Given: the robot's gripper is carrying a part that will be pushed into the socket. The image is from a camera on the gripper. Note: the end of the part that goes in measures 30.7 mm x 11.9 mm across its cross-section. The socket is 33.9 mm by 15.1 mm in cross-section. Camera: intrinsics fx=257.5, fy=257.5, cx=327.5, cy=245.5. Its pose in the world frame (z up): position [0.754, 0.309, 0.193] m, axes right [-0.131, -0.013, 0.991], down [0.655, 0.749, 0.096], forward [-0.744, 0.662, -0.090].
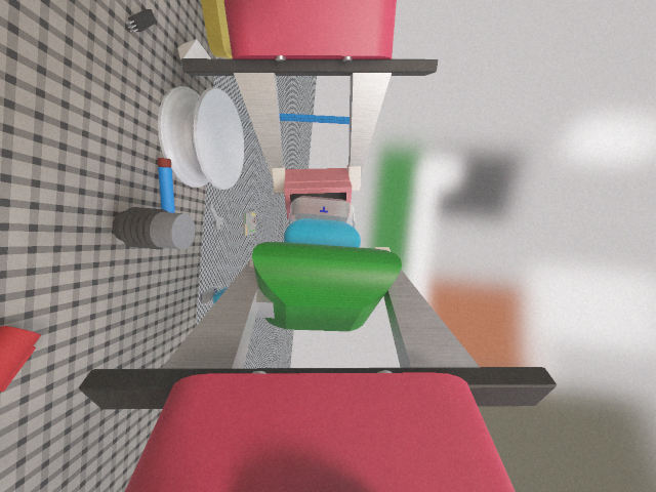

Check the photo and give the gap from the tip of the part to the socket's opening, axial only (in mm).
2.9 mm

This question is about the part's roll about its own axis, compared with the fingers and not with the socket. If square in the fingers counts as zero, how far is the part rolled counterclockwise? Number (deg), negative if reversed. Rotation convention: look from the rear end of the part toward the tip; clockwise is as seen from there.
-6

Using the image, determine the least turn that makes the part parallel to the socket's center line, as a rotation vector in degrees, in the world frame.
[3, -4, -12]

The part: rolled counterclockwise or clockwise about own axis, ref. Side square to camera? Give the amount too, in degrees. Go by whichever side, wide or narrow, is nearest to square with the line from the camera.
clockwise, 6°

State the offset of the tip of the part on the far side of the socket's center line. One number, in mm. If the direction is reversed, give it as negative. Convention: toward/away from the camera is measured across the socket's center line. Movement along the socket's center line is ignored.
-2.1

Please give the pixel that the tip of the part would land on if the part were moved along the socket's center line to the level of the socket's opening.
[321, 200]

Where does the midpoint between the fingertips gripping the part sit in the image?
[322, 251]

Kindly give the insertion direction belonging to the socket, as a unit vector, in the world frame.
[-0.98, 0.00, -0.21]

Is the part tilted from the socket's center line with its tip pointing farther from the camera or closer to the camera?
closer

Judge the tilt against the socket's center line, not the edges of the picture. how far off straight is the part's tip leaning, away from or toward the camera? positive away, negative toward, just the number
-12°

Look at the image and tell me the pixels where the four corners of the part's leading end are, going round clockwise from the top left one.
[303, 195], [342, 199], [340, 210], [302, 206]

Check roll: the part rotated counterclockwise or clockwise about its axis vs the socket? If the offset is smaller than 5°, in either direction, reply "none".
clockwise

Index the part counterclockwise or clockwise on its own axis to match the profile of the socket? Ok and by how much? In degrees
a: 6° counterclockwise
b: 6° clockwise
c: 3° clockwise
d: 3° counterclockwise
a

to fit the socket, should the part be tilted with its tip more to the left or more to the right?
left

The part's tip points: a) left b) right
b

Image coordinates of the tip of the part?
[322, 203]

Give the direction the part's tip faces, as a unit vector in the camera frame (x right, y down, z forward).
[-0.01, -0.81, 0.59]

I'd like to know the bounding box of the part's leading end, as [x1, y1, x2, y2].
[302, 195, 342, 210]

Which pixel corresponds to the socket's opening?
[318, 204]

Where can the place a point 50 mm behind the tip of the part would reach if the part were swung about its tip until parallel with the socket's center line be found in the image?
[329, 262]

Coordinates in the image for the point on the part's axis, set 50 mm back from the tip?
[321, 276]

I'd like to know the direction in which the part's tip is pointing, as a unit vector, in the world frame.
[-0.97, -0.22, -0.14]

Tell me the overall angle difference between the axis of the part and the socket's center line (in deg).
13°
